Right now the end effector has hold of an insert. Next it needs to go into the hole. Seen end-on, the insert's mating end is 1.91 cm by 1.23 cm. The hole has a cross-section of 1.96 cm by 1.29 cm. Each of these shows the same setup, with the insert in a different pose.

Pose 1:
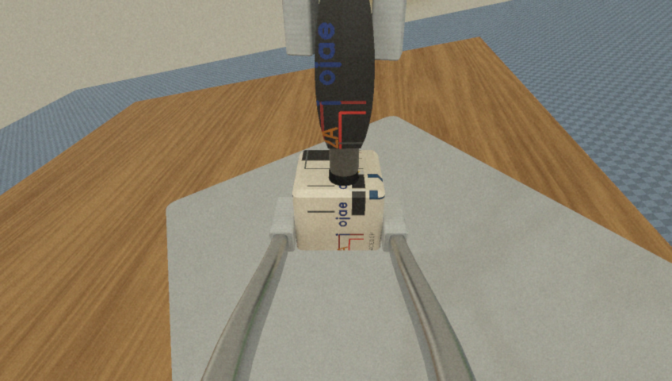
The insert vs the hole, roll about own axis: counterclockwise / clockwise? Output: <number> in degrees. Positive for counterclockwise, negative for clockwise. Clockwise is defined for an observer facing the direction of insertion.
0
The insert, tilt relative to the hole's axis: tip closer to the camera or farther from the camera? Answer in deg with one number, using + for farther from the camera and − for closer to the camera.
0
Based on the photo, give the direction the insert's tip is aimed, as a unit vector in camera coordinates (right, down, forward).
[0.01, 0.83, 0.56]

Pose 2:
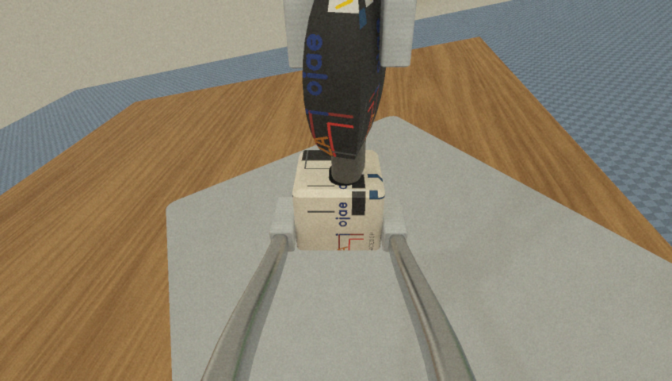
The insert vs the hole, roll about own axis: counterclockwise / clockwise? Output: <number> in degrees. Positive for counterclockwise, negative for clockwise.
-17
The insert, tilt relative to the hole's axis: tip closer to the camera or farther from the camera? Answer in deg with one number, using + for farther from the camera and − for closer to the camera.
+3
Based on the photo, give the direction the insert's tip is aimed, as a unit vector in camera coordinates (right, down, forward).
[0.02, 0.80, 0.61]

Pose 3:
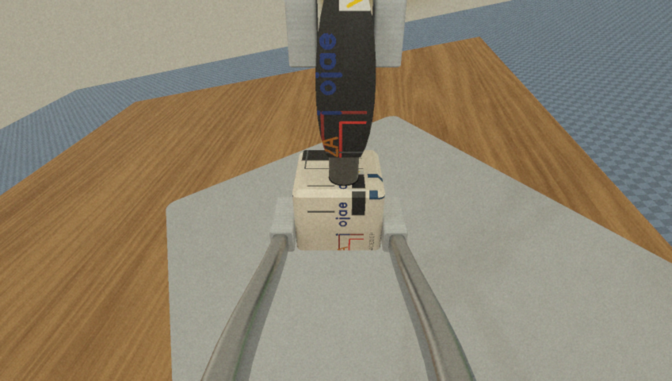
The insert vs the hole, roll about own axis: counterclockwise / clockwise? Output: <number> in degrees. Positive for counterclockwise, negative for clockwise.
0
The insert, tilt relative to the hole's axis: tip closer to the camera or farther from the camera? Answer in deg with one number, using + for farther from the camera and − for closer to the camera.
0
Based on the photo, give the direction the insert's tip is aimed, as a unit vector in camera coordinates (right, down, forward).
[0.00, 0.83, 0.56]

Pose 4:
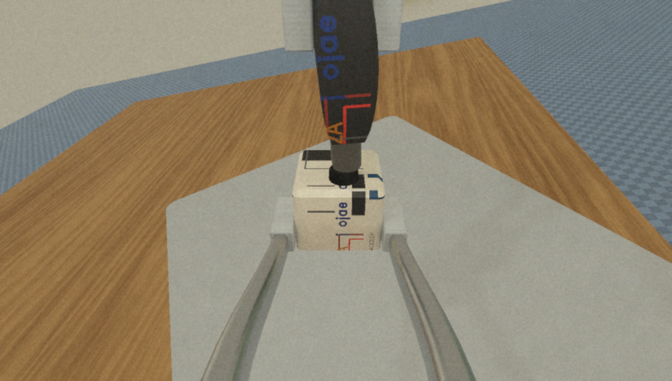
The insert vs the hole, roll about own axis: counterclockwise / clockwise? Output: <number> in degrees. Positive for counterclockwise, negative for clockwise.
+5
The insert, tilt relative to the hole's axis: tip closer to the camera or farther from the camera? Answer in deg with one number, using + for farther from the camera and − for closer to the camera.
0
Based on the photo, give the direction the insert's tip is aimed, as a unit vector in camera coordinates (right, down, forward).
[0.05, 0.83, 0.56]

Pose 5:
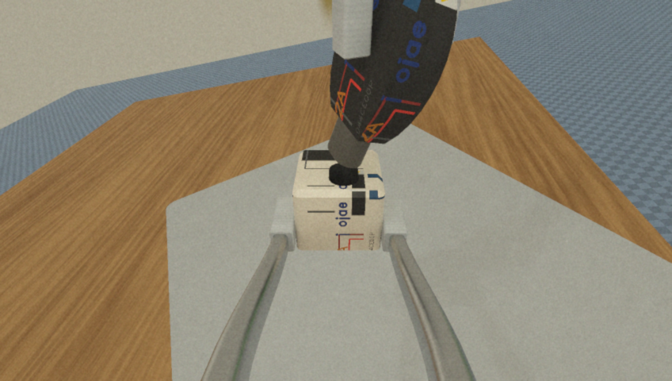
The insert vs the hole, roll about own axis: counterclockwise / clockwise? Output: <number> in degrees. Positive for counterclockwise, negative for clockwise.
+24
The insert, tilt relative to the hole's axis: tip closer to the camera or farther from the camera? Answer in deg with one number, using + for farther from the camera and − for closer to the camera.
0
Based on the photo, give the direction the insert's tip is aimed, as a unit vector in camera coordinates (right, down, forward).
[-0.33, 0.77, 0.54]

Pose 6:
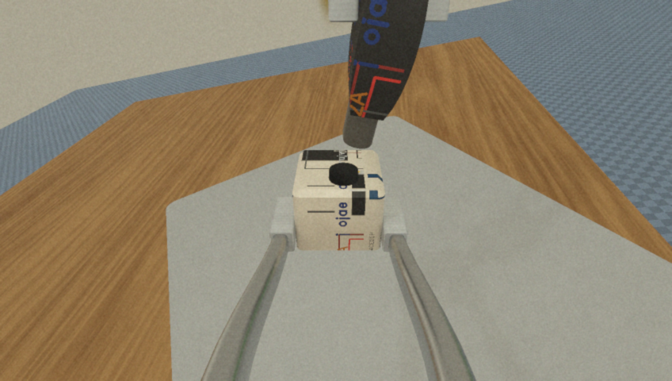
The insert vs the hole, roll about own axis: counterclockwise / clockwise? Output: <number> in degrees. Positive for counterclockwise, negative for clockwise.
0
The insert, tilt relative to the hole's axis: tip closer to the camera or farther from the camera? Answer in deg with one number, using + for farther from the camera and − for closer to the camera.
0
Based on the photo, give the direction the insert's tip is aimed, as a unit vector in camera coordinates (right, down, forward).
[-0.17, 0.81, 0.56]

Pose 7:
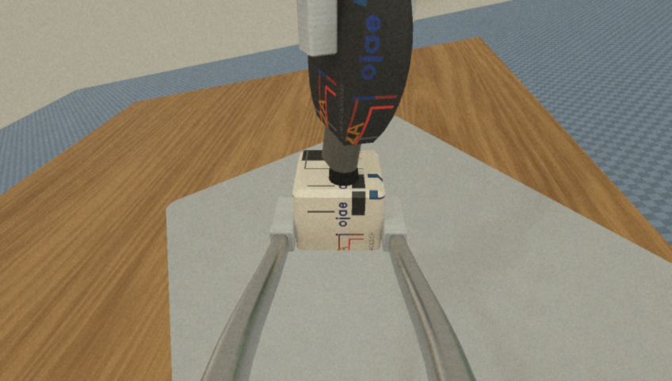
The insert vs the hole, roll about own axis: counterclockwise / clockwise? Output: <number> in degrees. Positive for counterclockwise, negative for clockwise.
+25
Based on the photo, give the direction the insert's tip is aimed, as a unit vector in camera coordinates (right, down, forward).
[-0.12, 0.82, 0.56]

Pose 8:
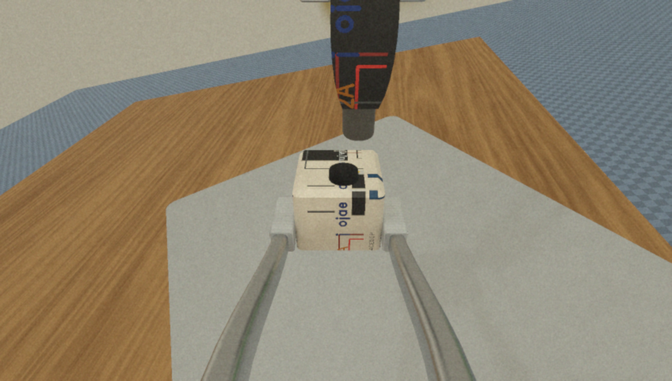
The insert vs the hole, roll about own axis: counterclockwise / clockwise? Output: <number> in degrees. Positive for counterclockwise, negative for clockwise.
-1
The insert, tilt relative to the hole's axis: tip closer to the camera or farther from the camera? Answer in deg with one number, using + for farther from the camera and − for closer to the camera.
+4
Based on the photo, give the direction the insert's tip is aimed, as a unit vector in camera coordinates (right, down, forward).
[0.01, 0.78, 0.62]
